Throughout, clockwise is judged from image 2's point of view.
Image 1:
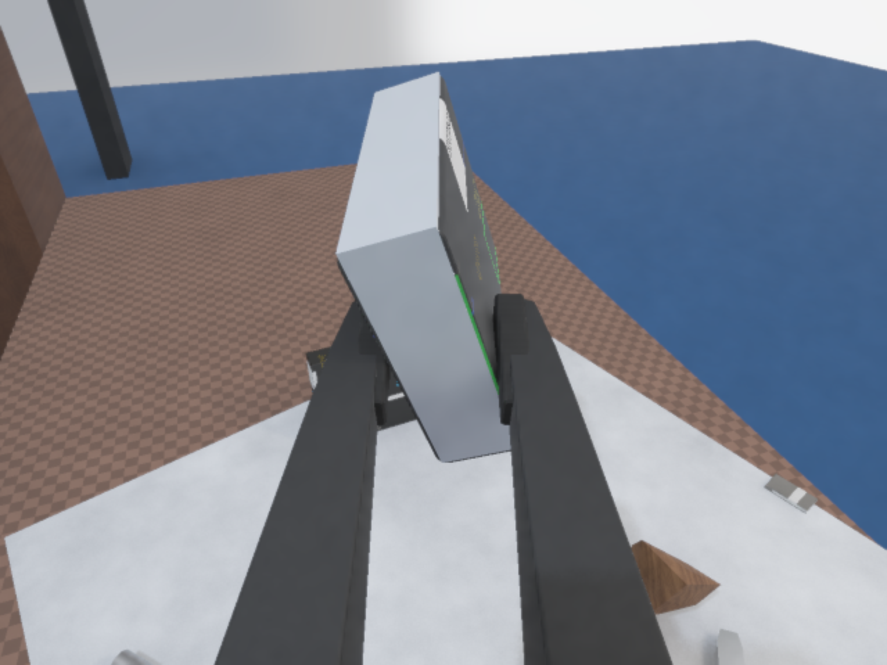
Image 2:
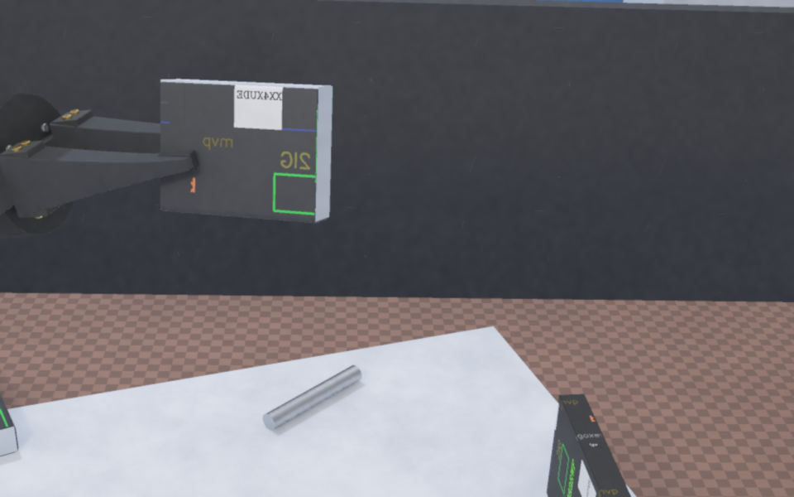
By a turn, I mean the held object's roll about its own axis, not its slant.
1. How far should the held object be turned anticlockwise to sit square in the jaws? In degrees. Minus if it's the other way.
+17
